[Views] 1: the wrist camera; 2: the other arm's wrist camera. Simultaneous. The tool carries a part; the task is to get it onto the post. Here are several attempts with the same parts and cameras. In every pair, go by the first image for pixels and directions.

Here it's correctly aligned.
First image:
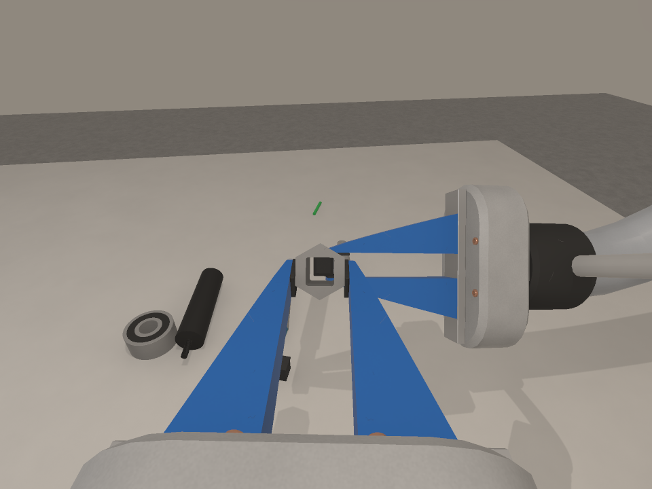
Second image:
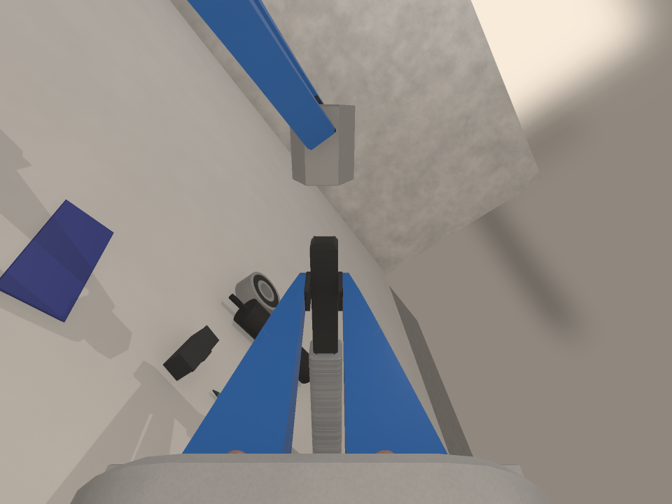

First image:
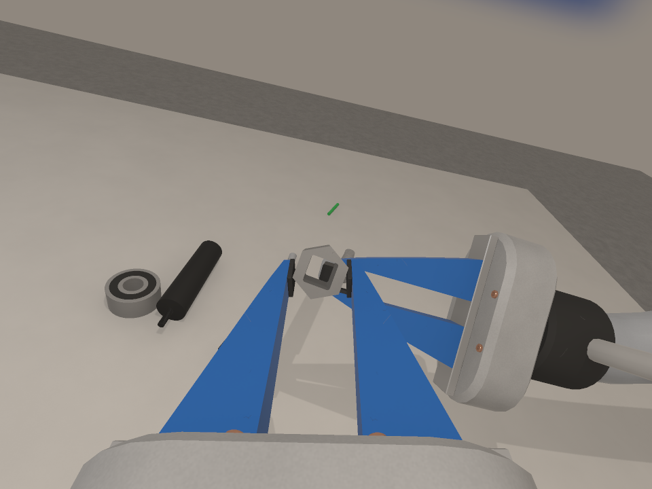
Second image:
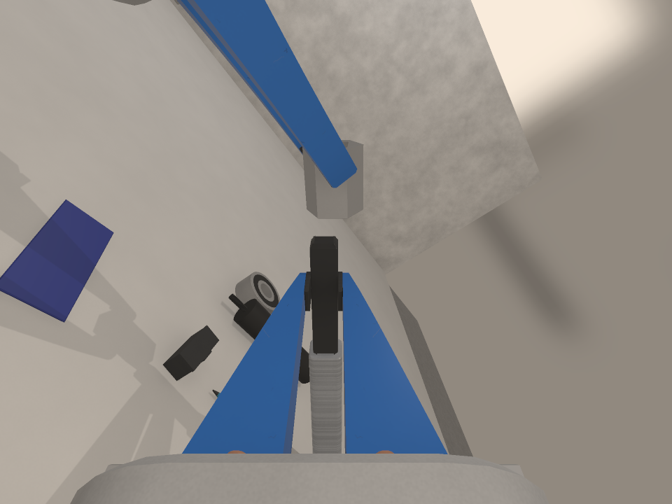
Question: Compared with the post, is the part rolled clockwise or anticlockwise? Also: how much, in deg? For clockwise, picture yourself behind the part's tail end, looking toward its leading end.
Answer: 4.4° clockwise
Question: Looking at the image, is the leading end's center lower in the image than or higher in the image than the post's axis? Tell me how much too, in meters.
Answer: 0.0066 m higher
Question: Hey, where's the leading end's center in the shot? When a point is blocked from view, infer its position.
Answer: [320, 267]
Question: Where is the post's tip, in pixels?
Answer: [330, 277]
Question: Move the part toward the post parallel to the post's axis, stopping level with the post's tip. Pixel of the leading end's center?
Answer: [321, 266]
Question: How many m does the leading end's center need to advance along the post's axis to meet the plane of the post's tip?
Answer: 0.0121 m

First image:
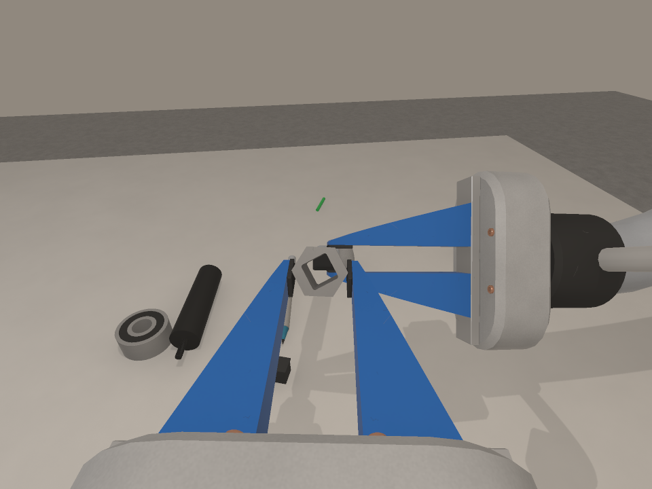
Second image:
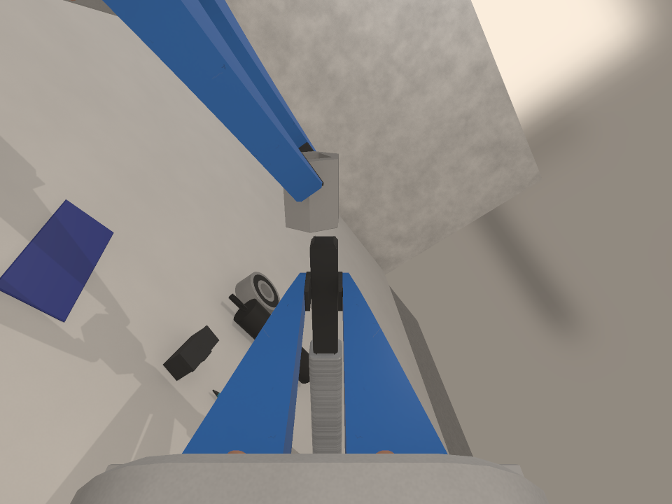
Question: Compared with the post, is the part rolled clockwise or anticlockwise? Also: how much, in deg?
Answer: 28.4° anticlockwise
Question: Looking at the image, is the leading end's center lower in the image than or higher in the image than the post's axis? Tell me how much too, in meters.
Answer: 0.0048 m lower
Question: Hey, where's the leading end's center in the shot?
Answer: [322, 268]
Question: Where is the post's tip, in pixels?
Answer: [323, 259]
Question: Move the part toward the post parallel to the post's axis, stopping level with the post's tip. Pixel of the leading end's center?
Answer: [323, 267]
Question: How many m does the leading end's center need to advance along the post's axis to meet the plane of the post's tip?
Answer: 0.0082 m

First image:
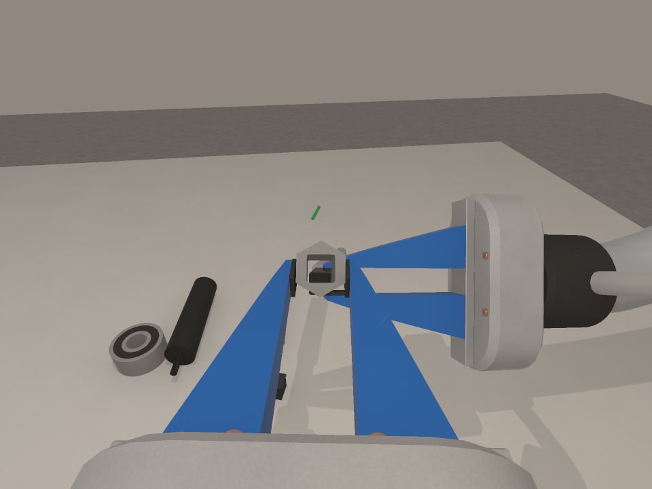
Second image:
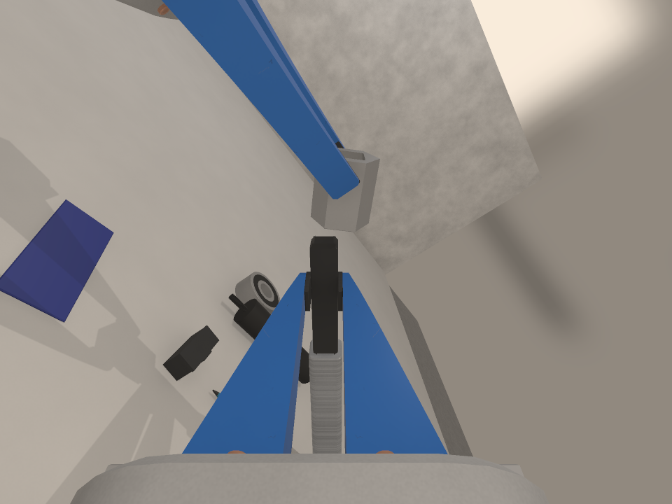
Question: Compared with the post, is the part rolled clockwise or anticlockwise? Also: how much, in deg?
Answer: 0.0°
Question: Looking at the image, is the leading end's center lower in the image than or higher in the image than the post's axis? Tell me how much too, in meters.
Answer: 0.0071 m higher
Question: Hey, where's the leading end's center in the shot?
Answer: [319, 272]
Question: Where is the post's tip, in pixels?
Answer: [320, 284]
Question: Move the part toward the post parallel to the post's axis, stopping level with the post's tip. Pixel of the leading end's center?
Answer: [320, 271]
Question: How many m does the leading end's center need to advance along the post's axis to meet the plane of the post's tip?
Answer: 0.0093 m

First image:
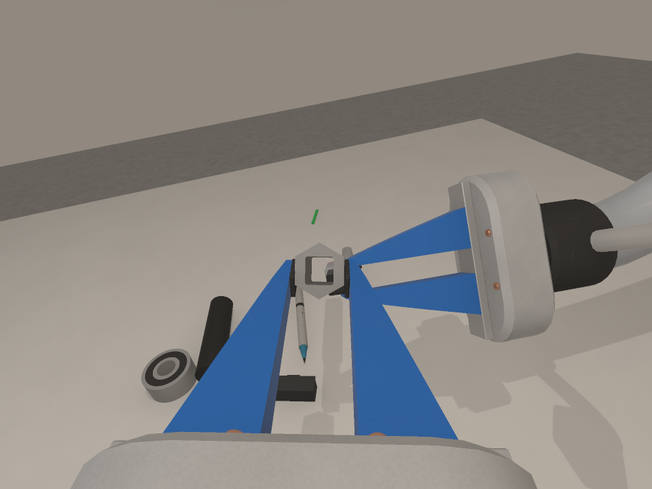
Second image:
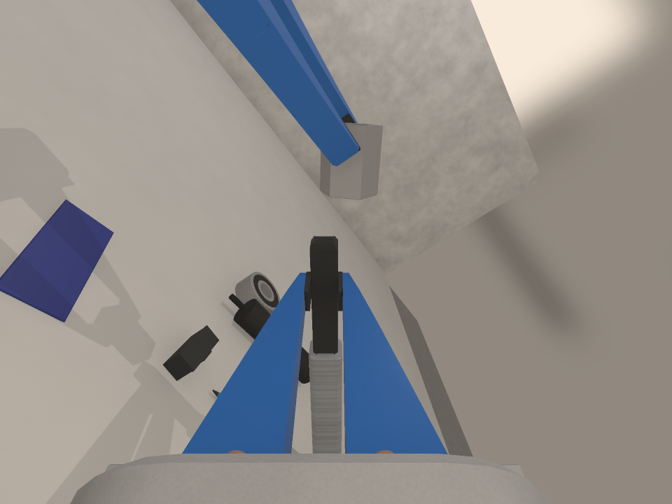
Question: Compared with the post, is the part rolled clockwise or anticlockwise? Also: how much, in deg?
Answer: 9.1° clockwise
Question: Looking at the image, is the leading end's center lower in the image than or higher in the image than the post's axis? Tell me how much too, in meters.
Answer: 0.0100 m higher
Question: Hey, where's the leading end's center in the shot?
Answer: [323, 269]
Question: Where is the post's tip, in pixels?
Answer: [337, 284]
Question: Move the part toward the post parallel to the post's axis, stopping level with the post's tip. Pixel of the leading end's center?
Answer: [324, 267]
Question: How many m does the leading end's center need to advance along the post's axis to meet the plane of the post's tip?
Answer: 0.0202 m
